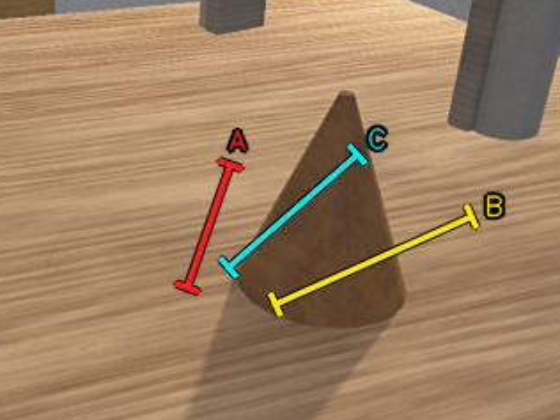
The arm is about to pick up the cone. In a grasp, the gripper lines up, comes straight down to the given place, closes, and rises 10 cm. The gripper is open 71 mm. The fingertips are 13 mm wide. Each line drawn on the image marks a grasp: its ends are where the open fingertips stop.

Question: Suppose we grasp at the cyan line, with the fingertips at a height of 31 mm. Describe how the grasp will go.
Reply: It's held firmly, and lifts cleanly.
